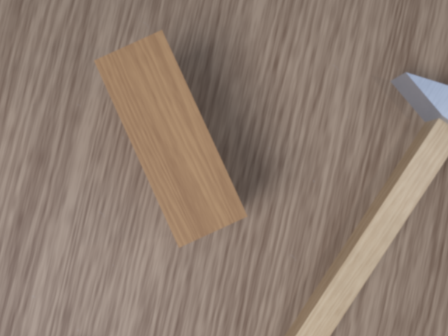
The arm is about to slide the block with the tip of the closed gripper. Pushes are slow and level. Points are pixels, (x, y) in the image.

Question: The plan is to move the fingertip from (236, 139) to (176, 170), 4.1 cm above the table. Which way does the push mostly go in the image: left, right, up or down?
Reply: left

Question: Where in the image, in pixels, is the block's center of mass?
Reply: (174, 144)

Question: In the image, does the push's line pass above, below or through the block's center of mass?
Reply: Below it

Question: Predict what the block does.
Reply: It slides, and turns clockwise by about 35° (seen from above).
